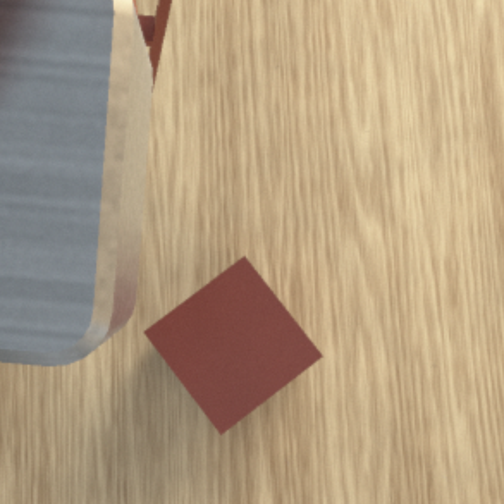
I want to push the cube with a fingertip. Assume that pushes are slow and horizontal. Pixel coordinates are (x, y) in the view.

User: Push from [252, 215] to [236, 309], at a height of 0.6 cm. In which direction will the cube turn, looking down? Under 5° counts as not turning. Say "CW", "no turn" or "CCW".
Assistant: no turn
